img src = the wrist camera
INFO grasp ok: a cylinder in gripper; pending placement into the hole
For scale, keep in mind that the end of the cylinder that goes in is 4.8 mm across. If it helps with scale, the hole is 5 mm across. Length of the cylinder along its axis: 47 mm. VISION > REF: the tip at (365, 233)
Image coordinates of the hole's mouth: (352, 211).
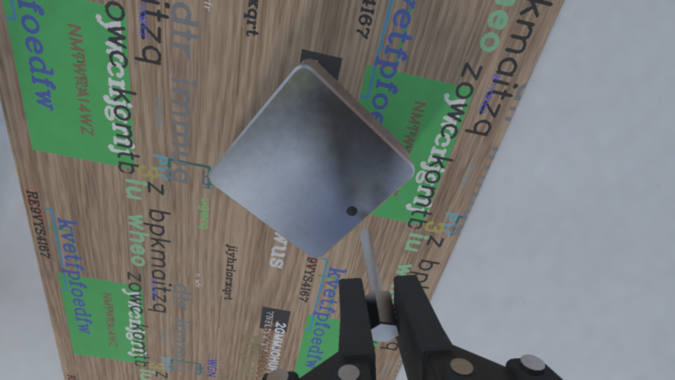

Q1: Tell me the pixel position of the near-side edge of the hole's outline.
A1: (351, 206)

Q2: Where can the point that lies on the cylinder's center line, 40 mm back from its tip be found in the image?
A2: (380, 313)

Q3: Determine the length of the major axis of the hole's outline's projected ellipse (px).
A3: 11 px

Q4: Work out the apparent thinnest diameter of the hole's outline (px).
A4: 10 px

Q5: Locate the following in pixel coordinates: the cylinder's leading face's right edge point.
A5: (370, 232)

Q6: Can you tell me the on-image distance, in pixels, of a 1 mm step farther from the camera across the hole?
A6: 2.0

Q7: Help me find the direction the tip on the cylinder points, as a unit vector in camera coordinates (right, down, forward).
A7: [-0.05, -0.56, 0.83]

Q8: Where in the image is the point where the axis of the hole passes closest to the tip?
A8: (352, 220)

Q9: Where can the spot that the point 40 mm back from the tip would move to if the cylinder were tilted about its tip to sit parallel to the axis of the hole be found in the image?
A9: (372, 302)

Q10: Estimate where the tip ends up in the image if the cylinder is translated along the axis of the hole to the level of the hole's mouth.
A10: (364, 223)

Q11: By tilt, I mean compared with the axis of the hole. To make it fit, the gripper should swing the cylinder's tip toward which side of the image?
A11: Right

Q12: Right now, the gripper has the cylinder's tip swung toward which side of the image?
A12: Left

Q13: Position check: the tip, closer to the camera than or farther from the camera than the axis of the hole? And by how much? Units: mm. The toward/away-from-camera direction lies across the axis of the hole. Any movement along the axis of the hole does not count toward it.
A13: farther, 6.8 mm

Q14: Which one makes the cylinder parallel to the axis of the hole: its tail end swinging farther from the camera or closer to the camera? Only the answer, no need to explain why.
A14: closer

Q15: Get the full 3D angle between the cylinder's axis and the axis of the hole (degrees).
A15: 9 deg
